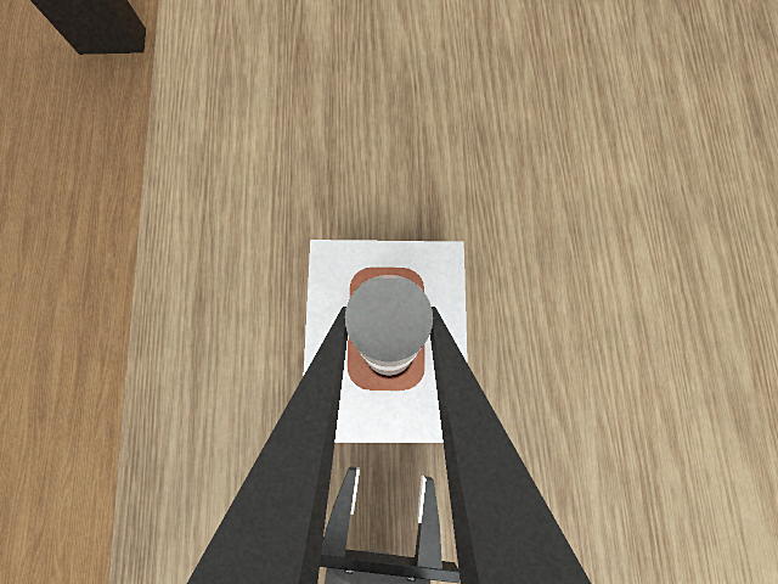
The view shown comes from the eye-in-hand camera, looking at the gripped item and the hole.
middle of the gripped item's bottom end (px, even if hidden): x=388, y=349
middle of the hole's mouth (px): x=389, y=353
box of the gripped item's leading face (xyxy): [366, 327, 411, 372]
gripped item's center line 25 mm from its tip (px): x=388, y=344
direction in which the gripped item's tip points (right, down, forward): [0.00, 0.22, 0.98]
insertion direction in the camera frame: [-0.01, 0.22, 0.98]
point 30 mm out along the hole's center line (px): x=390, y=348
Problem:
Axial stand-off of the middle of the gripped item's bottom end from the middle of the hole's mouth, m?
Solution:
Hard to tell when looking along the axis: roughly 0.0120 to 0.0380 m. A side view would settle it.
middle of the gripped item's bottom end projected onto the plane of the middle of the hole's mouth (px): x=388, y=354
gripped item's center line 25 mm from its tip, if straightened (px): x=389, y=344
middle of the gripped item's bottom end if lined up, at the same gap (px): x=390, y=349
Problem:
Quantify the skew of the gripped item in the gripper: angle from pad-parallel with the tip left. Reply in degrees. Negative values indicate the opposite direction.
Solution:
0
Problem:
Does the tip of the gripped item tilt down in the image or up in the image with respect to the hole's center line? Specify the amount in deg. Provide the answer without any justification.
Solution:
0°
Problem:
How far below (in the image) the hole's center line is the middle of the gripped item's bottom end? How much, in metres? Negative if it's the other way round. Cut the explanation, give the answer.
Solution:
0.0002
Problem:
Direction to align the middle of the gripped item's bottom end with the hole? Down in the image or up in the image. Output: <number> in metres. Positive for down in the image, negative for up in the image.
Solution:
-0.0002
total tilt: 1°
